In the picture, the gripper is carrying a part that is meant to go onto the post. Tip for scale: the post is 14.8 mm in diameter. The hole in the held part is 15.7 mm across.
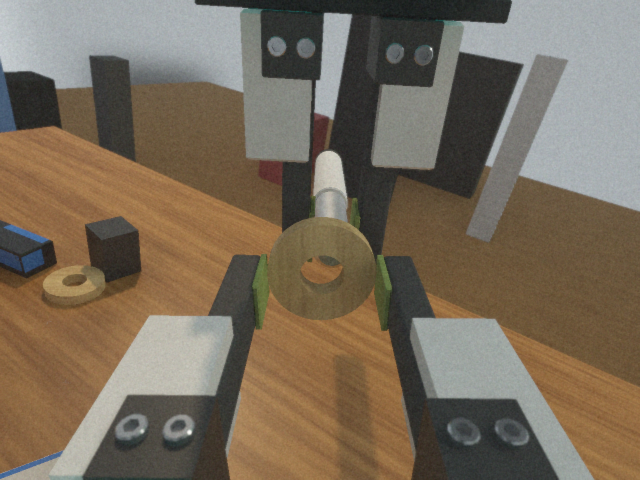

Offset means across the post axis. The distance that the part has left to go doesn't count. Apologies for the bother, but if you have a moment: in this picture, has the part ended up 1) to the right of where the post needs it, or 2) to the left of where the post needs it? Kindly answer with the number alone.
2
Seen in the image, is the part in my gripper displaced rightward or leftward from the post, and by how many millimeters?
Leftward, 4 mm
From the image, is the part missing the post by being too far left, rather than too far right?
Yes
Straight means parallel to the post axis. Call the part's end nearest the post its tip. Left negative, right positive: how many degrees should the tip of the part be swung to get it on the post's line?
2.5°
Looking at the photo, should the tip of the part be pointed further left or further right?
It should be pointed further right.
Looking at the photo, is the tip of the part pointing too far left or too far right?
It's pointing too far left.
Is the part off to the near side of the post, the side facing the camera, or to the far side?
far
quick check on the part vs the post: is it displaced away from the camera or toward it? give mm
away from the camera, 2 mm
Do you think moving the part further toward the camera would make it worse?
No
